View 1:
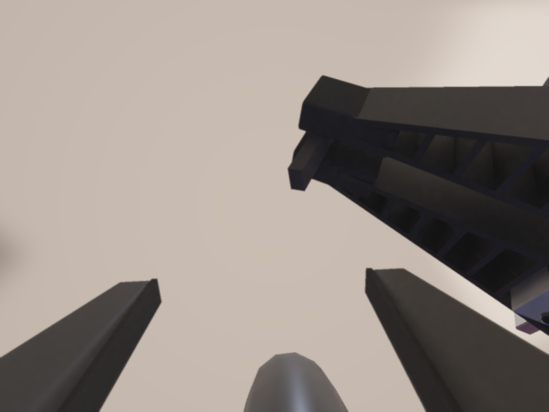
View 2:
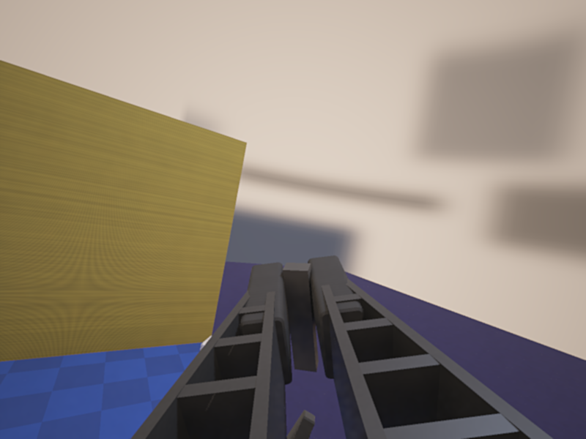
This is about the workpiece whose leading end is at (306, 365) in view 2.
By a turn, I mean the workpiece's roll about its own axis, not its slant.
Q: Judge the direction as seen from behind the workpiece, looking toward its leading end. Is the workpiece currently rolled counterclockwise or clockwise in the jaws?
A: Clockwise
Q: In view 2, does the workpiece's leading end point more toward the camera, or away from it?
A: Away
